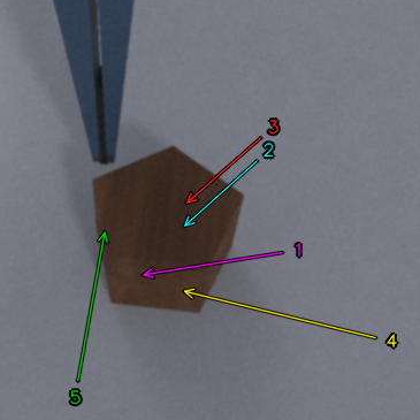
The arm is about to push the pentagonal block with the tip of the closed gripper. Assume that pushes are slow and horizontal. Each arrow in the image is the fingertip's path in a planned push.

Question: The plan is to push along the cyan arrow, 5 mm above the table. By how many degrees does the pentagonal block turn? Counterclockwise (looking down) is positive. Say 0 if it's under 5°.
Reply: 0
